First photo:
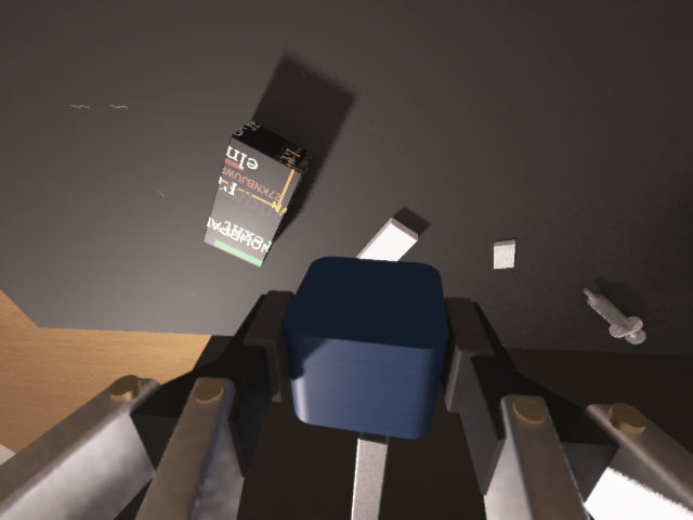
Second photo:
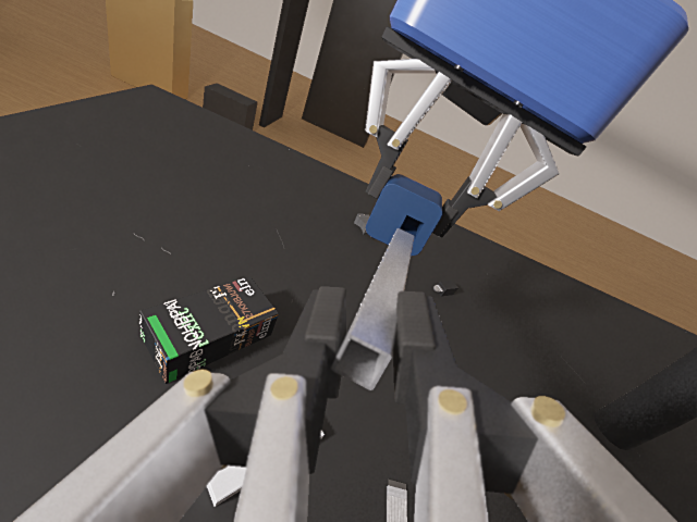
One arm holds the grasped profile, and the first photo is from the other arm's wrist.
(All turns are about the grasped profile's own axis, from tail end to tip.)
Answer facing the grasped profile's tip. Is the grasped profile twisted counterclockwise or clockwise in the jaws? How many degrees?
22.0° counterclockwise
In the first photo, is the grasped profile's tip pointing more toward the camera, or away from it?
Toward
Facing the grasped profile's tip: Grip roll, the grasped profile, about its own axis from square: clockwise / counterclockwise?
Counterclockwise
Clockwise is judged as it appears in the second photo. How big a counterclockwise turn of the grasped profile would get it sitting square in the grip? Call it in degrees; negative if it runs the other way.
22.0
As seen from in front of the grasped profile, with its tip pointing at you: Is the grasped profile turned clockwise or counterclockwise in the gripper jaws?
Counterclockwise
